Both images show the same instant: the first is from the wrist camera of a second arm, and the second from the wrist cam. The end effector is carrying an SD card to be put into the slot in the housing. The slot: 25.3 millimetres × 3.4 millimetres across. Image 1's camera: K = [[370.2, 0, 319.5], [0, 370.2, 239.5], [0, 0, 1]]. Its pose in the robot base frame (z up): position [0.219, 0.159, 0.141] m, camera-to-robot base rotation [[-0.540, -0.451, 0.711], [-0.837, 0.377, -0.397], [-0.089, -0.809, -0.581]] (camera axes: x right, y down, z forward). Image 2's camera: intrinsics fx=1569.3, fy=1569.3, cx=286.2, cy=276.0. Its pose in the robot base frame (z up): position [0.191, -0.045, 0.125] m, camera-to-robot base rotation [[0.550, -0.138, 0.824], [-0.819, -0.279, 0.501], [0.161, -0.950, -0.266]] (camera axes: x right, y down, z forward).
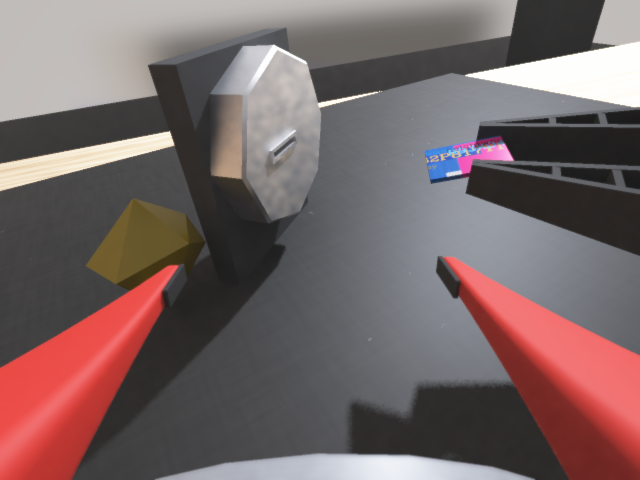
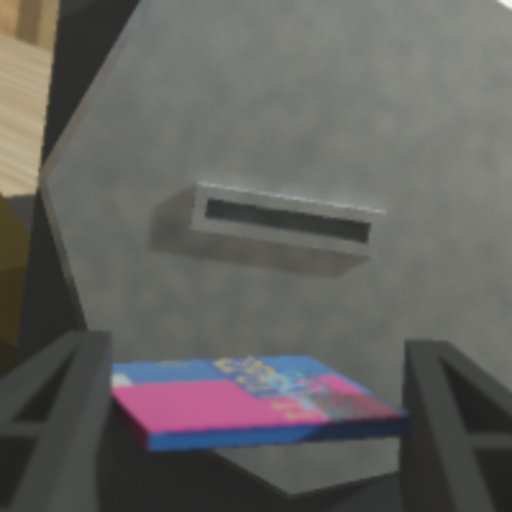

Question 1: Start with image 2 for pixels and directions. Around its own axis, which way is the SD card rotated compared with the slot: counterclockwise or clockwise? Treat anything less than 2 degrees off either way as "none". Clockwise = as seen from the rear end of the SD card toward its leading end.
counterclockwise

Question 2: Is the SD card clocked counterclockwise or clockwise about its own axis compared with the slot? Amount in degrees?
counterclockwise, 7 degrees

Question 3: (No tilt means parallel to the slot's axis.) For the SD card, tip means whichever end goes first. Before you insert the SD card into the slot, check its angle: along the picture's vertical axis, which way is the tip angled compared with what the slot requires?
Down

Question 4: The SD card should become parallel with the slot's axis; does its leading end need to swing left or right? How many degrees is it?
right, 16 degrees

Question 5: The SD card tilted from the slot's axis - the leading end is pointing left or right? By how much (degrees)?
left, 16 degrees

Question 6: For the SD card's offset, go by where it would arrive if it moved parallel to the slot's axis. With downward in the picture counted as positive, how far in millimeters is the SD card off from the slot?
-2.2 mm

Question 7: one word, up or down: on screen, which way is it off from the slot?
up
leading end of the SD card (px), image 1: (427, 166)
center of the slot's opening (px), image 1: (285, 146)
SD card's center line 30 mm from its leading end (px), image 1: (502, 152)
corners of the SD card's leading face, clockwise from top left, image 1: (424, 150), (430, 179), (430, 183), (424, 154)
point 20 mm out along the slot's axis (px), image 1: (320, 149)
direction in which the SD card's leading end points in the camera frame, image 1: [-0.95, 0.14, 0.27]
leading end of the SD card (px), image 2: (198, 369)
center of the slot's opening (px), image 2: (287, 221)
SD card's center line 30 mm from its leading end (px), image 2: (276, 428)
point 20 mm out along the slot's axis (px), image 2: (290, 255)
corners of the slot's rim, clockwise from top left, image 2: (207, 197), (371, 223), (367, 244), (204, 219)
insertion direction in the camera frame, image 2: [-0.01, -0.27, 0.96]
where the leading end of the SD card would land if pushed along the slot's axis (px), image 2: (217, 207)
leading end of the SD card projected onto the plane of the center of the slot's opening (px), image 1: (275, 154)

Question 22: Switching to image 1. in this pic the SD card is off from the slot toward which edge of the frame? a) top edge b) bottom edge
b

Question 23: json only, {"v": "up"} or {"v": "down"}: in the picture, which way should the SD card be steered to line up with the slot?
{"v": "up"}
